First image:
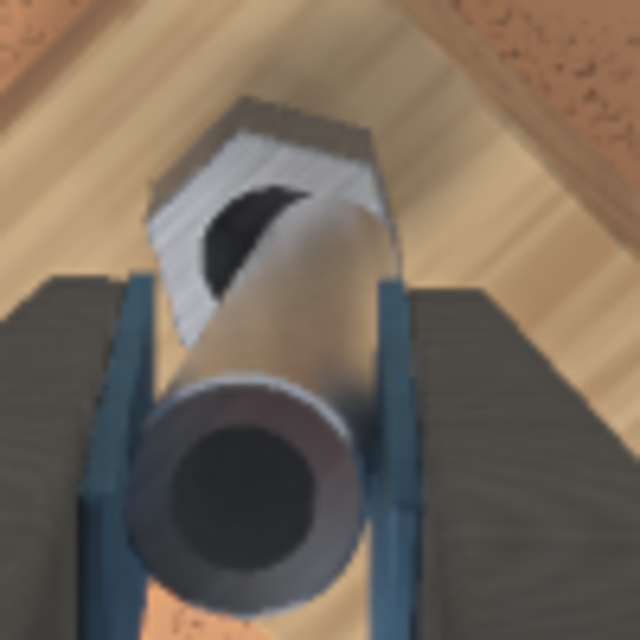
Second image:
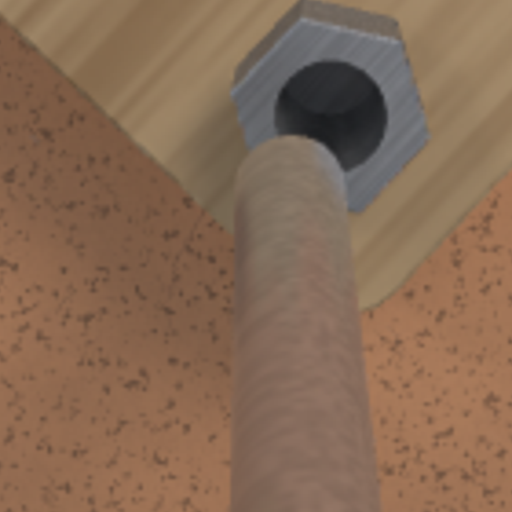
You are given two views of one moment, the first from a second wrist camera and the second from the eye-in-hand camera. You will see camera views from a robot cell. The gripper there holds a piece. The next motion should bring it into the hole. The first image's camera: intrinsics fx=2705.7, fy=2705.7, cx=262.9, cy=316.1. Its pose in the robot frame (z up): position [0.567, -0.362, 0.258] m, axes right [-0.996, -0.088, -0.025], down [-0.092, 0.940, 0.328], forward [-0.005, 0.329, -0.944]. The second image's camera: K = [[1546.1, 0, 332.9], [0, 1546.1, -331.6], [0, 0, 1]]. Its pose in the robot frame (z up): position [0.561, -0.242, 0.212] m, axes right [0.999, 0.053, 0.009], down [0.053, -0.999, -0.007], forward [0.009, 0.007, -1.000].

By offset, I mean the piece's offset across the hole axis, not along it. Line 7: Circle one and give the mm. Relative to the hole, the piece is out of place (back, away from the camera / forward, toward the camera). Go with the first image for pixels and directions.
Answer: Forward, toward the camera, 4 mm

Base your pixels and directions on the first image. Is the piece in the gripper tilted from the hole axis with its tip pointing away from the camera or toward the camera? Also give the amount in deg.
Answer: Away, 12 degrees

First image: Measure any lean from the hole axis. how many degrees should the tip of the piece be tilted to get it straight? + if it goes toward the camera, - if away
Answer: +12°

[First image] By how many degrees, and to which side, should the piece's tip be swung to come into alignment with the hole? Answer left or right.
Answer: 3 degrees, left

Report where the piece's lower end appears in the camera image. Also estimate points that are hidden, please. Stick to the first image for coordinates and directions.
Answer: (326, 265)

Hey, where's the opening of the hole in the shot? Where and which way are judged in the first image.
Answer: (274, 258)

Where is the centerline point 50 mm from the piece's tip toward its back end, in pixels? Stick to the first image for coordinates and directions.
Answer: (295, 353)

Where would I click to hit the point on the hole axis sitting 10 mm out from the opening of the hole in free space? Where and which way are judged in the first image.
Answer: (271, 295)

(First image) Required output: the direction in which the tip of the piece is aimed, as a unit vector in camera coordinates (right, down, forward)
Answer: [0.06, -0.13, 0.99]

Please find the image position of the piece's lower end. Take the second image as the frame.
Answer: (289, 186)

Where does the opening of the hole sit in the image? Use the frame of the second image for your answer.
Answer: (330, 117)

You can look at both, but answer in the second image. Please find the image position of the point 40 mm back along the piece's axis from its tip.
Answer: (302, 454)

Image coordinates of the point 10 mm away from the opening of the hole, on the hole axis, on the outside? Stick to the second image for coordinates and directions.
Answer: (331, 144)

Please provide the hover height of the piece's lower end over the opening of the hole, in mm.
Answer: 12 mm

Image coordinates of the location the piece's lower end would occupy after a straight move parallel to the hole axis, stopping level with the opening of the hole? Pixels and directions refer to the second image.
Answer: (291, 149)

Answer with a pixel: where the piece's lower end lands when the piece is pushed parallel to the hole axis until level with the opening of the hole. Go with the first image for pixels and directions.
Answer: (327, 219)

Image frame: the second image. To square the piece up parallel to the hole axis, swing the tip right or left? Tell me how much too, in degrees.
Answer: Right, 3 degrees

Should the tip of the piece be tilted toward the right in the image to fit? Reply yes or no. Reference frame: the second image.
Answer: yes

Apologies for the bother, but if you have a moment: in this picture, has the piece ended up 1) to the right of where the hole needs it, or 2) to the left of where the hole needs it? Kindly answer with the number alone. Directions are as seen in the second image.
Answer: 2

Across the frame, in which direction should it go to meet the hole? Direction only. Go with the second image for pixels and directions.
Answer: right
